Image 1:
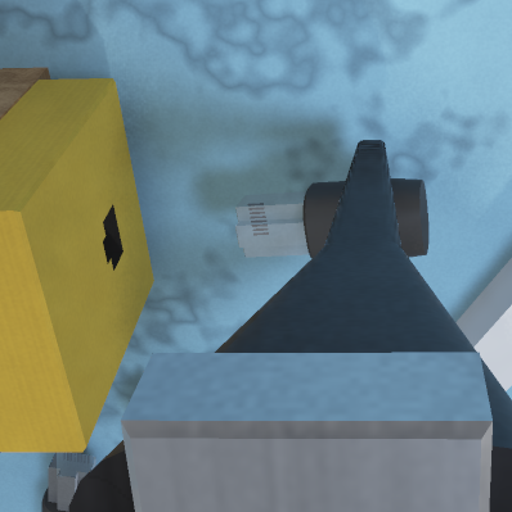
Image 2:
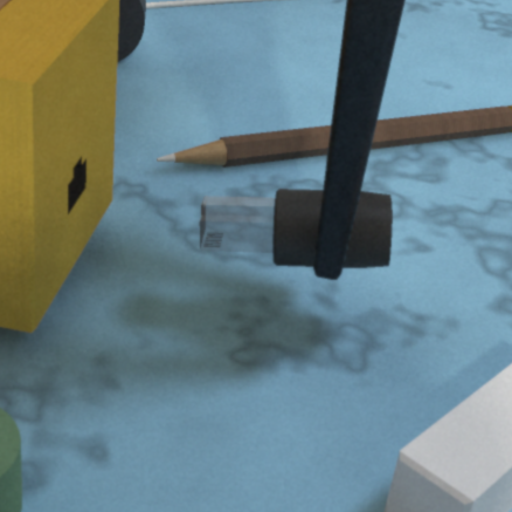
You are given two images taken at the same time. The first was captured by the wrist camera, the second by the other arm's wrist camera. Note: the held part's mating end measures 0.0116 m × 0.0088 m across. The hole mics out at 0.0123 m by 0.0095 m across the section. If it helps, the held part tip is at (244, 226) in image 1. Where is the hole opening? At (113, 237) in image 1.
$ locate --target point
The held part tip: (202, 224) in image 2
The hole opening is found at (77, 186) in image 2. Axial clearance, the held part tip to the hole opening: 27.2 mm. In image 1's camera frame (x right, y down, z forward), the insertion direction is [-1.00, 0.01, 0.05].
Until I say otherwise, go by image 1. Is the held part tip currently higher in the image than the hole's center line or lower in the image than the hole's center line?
Higher
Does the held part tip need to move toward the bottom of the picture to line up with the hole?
Yes
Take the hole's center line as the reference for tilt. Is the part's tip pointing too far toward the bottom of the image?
Yes
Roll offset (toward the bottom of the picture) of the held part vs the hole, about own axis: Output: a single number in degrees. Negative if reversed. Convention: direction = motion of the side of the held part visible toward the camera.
-9
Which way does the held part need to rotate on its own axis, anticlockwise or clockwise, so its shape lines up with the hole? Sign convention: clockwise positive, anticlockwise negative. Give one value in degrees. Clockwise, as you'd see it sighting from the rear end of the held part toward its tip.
-9
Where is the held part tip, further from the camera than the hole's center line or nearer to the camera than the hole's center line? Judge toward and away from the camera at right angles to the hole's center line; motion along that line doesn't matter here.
Further
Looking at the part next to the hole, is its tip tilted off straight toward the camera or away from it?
Its tip is tilted off away from the camera.
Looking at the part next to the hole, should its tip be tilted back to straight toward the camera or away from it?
Its tip should be tilted back toward the camera.
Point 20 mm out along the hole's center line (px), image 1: (207, 236)
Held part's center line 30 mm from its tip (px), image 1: (383, 219)
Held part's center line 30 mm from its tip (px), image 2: (347, 229)
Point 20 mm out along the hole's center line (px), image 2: (170, 203)
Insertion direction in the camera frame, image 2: [-0.98, -0.19, 0.12]
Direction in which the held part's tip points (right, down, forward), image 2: [-1.00, -0.03, 0.08]
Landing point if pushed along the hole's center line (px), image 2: (77, 201)
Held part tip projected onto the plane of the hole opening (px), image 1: (118, 227)
